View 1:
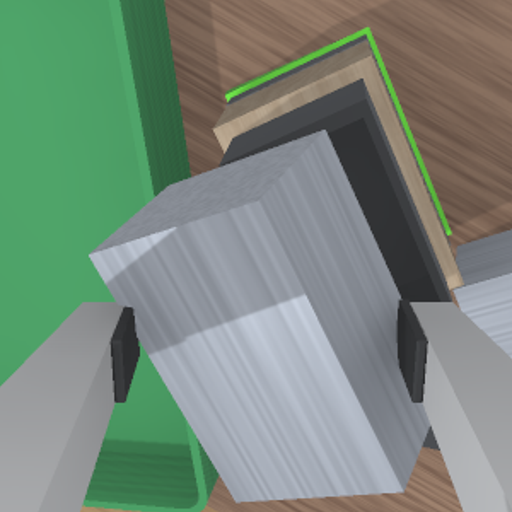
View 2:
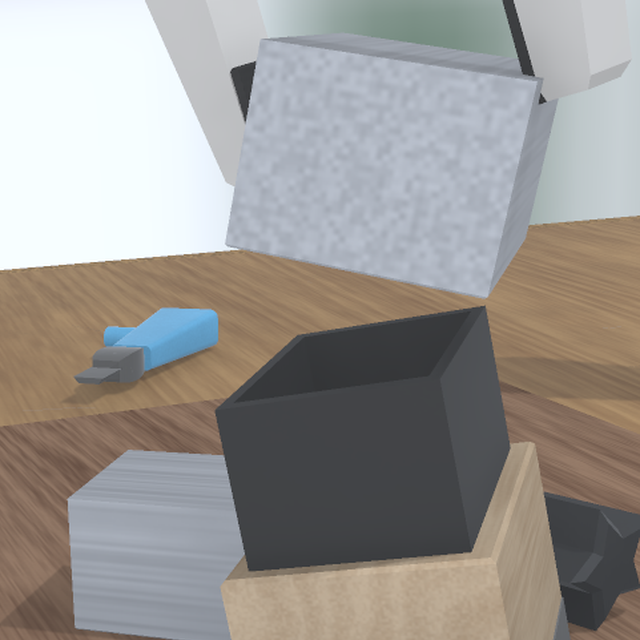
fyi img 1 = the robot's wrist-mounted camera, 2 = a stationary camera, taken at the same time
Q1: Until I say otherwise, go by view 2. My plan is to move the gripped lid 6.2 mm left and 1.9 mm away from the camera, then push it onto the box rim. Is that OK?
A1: No. Tilt the gripped lid's tail end 21 degrees left and 4 degrees away from the camera, pivoting on its leading end. Then make that move, and push it straight on.
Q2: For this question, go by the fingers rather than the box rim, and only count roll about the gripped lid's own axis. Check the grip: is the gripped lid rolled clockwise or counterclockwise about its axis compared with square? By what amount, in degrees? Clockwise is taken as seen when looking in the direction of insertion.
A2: counterclockwise, 29 degrees
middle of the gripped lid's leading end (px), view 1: (306, 287)
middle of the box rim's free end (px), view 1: (342, 246)
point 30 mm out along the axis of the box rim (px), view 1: (344, 316)
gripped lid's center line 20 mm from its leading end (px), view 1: (258, 355)
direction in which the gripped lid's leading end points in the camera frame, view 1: [0.41, -0.53, 0.74]
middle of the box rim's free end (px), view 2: (359, 354)
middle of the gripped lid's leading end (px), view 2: (387, 243)
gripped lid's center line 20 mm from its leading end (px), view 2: (419, 89)
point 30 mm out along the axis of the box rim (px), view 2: (317, 133)
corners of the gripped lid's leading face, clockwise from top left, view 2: (224, 246), (311, 200), (525, 240), (487, 300)
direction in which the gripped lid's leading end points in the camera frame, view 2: [-0.13, 0.94, 0.31]
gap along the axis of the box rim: 14.2 mm
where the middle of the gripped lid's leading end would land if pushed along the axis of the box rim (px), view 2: (406, 348)
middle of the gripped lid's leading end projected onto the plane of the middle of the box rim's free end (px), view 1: (308, 257)
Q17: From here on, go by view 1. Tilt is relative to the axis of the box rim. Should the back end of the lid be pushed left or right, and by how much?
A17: Right, 19°
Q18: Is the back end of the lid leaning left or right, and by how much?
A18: Left, 19°
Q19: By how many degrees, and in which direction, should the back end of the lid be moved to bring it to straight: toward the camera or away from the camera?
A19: 10°, toward the camera
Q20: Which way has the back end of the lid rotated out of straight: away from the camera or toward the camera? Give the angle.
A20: Away from the camera, 10°
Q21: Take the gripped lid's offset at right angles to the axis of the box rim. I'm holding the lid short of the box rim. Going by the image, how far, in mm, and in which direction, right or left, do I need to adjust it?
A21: 6.1 mm, right
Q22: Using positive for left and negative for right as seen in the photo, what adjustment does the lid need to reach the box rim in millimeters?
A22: -6.1 mm
